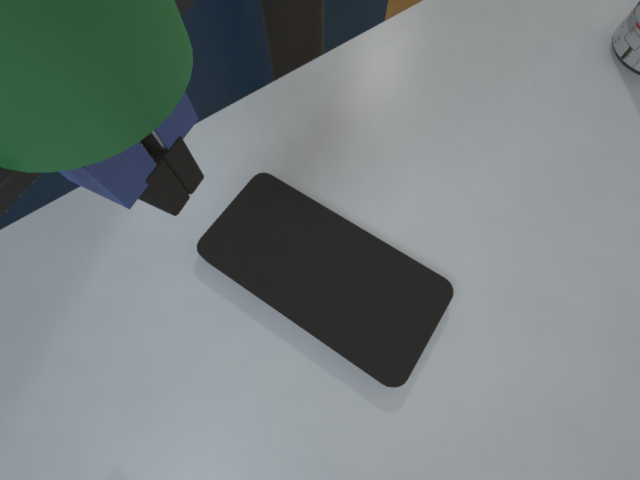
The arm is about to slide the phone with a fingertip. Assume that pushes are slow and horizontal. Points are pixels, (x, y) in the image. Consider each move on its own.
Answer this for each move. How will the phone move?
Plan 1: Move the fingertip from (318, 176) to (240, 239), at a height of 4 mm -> It slides, and turns counterclockwise by about 35° (seen from above).
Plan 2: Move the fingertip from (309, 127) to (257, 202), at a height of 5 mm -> It slides, and turns counterclockwise by about 15° (seen from above).
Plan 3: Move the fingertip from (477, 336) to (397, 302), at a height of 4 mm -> It slides along with almost no turn.
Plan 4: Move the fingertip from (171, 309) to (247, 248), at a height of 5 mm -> It slides, and turns clockwise by about 20° (seen from above).
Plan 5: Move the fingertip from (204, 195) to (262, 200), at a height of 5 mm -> It slides, and turns clockwise by about 10° (seen from above).
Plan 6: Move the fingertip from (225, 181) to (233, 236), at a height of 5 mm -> It slides, and turns counterclockwise by about 15° (seen from above).
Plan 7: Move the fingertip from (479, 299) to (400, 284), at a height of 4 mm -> It slides along with almost no turn.
